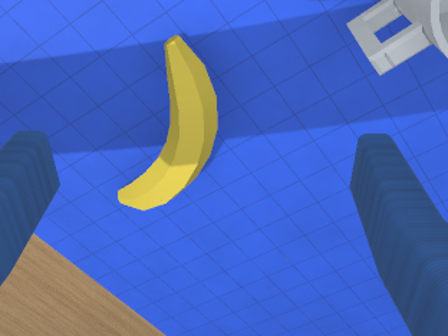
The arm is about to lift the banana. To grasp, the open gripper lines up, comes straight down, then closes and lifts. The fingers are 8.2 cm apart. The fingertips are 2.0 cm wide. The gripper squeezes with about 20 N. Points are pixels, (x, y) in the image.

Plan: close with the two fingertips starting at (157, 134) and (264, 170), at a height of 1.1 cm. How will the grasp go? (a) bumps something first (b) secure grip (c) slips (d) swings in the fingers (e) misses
b
